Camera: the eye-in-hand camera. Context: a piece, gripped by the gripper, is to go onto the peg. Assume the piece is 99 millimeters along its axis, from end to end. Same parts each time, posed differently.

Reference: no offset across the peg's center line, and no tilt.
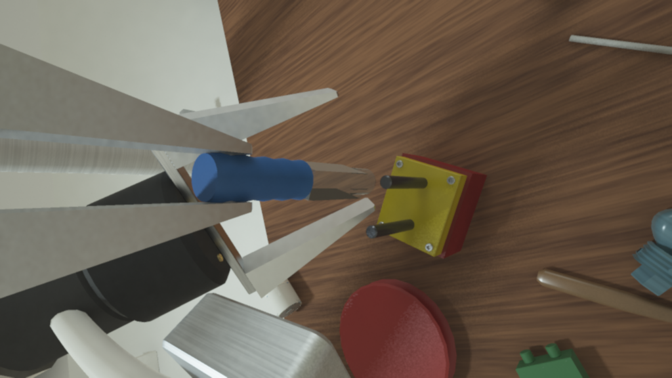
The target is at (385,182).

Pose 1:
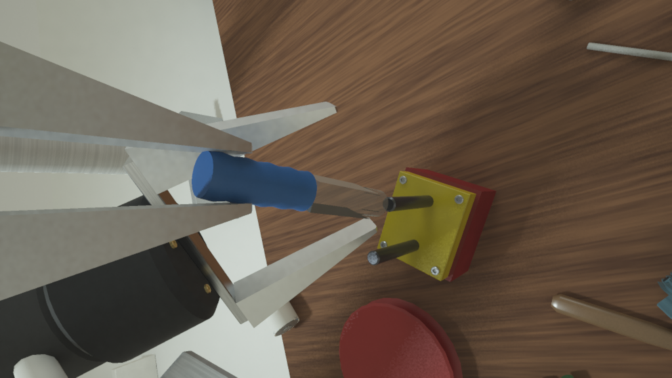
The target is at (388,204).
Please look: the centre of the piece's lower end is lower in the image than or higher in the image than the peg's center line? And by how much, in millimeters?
higher, 1.0 mm
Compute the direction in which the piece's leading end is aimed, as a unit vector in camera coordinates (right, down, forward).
[0.69, 0.14, 0.71]
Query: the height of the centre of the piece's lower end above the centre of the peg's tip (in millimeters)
9.7 mm

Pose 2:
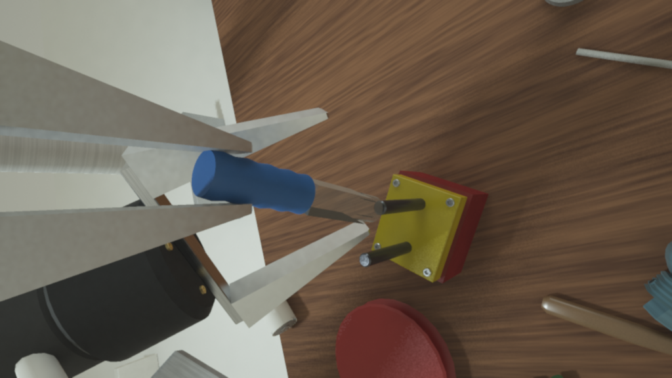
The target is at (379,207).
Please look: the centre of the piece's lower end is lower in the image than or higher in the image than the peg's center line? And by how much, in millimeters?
lower, 0.4 mm
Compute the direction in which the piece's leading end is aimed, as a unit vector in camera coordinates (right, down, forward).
[0.66, 0.17, 0.73]
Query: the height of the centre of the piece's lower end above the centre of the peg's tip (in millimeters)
10.6 mm

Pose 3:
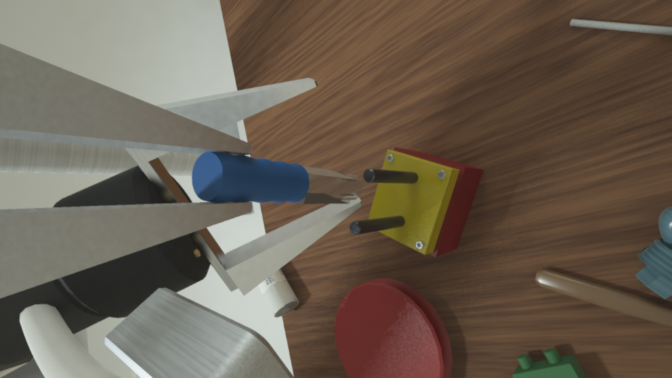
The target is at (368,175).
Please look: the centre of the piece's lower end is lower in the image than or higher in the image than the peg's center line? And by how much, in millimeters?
lower, 7.3 mm
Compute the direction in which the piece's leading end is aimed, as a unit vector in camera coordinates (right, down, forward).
[0.53, 0.04, 0.85]
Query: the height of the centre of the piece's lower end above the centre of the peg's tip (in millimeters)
9.0 mm

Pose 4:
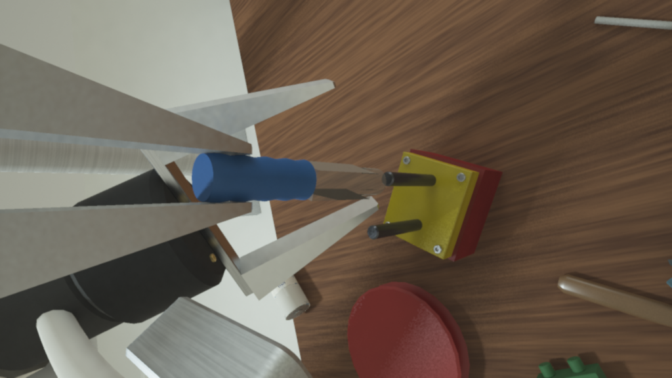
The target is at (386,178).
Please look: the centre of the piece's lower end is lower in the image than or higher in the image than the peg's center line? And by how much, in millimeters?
lower, 1.8 mm
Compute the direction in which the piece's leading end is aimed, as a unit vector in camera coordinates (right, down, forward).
[0.68, 0.00, 0.73]
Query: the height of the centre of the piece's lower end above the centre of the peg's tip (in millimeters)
11.2 mm

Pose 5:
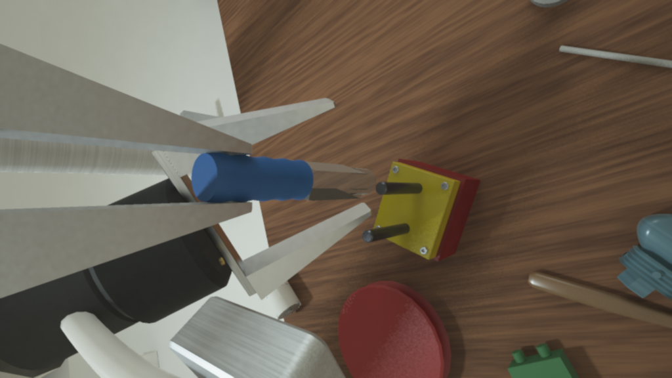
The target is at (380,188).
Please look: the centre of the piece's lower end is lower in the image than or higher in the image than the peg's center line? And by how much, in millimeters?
higher, 4.1 mm
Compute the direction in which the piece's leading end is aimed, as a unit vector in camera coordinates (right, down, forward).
[0.62, 0.00, 0.79]
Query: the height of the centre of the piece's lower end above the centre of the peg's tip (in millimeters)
28.1 mm

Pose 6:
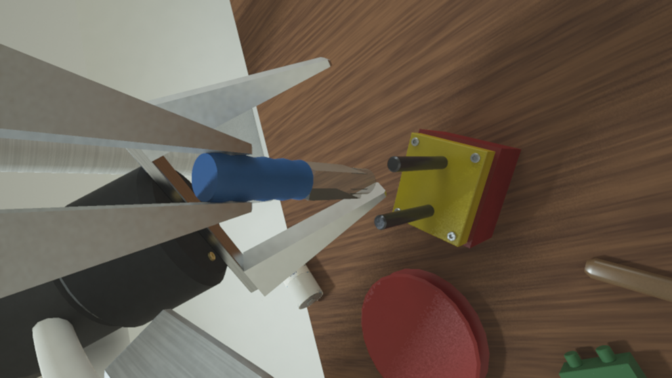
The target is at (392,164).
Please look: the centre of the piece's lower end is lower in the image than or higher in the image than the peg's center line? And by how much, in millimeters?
lower, 8.6 mm
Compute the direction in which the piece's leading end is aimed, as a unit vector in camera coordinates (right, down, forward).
[0.62, 0.00, 0.79]
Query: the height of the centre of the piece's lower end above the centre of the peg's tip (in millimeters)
1.0 mm

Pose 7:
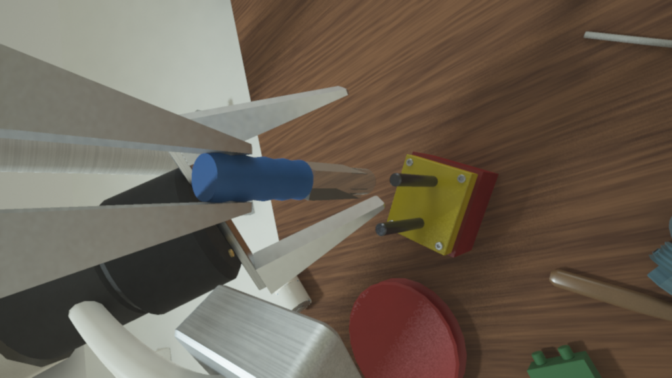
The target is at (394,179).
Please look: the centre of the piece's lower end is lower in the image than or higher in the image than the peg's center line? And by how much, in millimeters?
lower, 1.8 mm
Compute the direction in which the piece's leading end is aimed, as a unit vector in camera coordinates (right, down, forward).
[0.62, 0.00, 0.79]
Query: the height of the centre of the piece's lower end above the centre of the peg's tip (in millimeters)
26.9 mm
